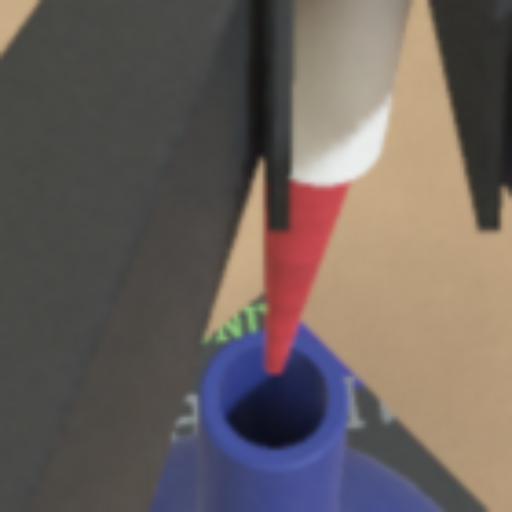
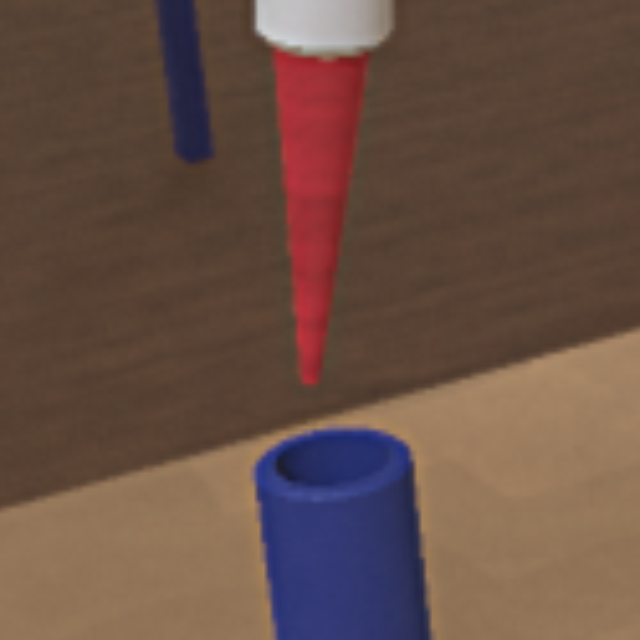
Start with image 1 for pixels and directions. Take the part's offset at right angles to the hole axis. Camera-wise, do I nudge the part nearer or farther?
farther
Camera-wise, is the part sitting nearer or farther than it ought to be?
nearer
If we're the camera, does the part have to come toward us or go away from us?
away from us
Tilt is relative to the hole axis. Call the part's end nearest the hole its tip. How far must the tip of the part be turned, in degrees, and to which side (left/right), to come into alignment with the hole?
4 degrees, right
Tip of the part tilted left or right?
Left
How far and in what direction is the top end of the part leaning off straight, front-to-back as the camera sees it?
7° away from the camera
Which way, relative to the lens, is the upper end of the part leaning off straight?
Away from the lens
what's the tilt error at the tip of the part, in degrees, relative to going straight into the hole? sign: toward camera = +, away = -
+7°
